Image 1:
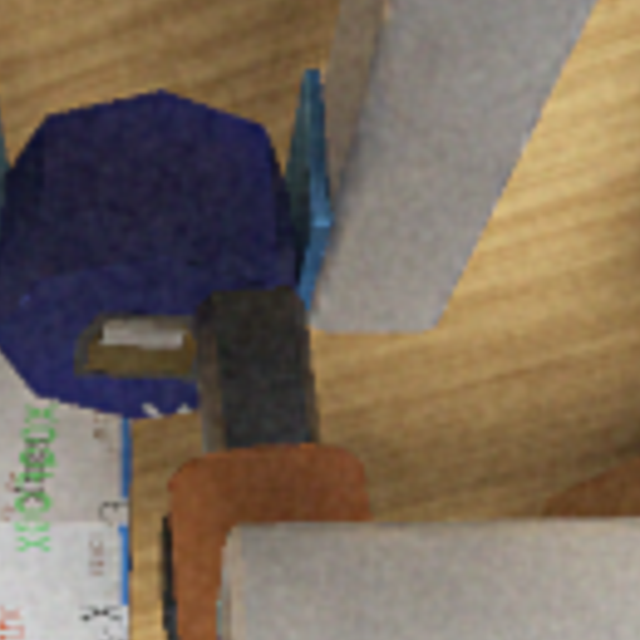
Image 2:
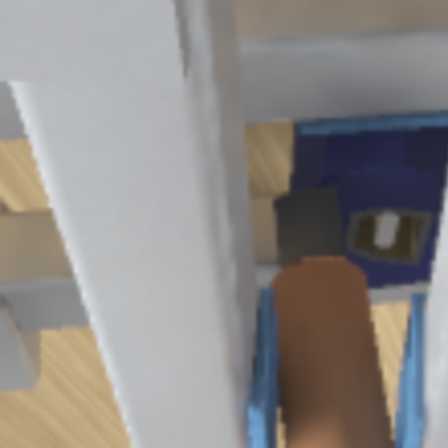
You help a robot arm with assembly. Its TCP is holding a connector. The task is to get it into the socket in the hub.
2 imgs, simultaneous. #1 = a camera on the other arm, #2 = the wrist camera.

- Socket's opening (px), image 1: [142, 347]
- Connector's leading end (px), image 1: [249, 307]
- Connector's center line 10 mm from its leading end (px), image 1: [262, 440]
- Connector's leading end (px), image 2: [304, 210]
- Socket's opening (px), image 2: [386, 235]
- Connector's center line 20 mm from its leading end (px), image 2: [325, 351]
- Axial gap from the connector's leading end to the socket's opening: 0.29 cm
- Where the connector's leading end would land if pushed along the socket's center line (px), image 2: [306, 191]
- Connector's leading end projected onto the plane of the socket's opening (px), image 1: [246, 274]
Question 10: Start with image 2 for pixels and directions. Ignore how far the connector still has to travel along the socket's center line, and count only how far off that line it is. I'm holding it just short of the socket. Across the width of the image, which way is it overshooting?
To the left.
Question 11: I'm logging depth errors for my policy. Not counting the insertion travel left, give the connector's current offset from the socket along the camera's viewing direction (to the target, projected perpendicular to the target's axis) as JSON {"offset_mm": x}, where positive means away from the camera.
{"offset_mm": -7.7}
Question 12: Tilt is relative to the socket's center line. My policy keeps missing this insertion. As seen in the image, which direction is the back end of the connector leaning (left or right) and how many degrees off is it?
Right, 9 degrees
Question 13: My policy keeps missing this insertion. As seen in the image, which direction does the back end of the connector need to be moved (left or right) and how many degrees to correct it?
Left, 9 degrees
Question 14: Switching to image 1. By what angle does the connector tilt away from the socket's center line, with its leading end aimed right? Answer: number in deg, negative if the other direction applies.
-2
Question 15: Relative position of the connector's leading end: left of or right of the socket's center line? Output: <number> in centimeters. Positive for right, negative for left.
0.82
